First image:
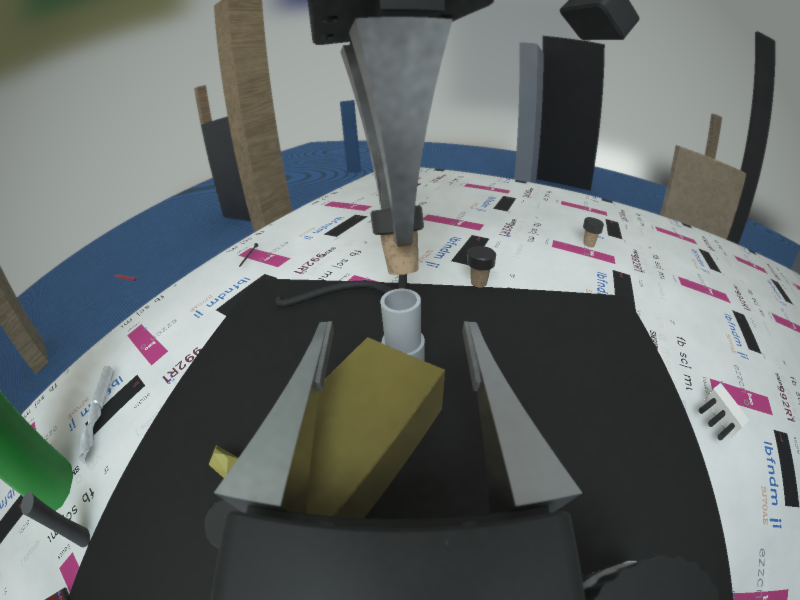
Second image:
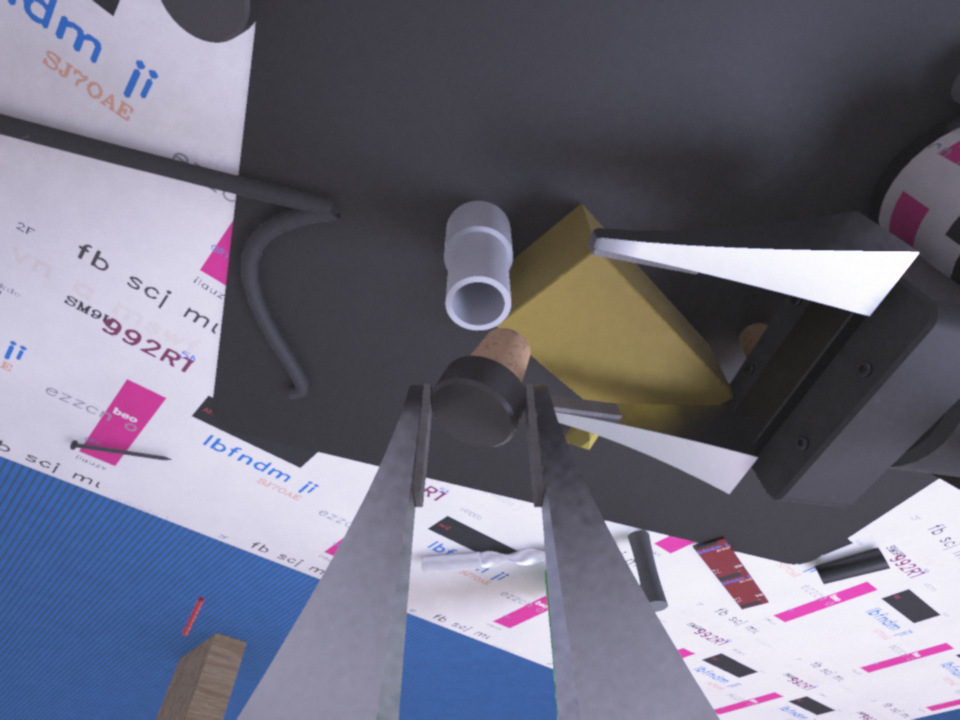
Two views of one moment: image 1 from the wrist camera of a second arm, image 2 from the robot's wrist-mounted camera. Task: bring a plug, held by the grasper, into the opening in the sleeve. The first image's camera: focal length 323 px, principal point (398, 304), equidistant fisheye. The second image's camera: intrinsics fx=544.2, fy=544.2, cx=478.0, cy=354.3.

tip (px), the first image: (403, 271)
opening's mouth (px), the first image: (400, 300)
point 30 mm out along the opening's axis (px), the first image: (397, 250)
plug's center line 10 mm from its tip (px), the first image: (400, 250)
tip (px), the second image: (507, 347)
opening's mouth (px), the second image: (478, 304)
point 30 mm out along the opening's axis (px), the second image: (478, 364)
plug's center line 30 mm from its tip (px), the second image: (471, 416)
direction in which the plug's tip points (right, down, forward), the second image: [0.35, -0.60, 0.72]
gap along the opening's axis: 23.2 mm
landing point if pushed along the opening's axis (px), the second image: (504, 302)
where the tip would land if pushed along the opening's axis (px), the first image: (405, 309)

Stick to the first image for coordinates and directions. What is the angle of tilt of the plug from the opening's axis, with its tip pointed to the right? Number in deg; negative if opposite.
3

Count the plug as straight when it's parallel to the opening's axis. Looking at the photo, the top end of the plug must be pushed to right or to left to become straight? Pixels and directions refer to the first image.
right

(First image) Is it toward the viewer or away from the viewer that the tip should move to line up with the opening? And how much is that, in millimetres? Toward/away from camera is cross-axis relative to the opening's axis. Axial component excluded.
away, 8.3 mm

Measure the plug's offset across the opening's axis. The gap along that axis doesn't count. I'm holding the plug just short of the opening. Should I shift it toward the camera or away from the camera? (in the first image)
I should shift it away from the camera.

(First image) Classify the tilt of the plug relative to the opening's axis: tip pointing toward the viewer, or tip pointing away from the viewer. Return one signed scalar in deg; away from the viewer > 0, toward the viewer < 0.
-20

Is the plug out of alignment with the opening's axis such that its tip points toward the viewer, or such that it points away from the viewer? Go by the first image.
toward

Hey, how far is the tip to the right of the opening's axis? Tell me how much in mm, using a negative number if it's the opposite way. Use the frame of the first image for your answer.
2.3

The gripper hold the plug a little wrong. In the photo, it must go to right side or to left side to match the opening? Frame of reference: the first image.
Left side
